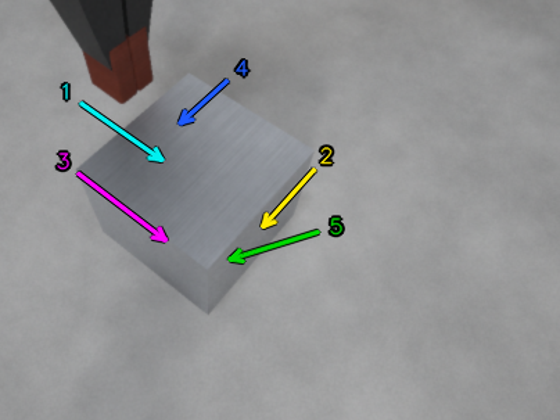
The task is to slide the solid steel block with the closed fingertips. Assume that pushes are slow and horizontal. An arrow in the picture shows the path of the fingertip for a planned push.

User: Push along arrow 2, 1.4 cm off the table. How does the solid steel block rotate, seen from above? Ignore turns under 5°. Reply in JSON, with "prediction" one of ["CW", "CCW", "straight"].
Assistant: {"prediction": "CW"}
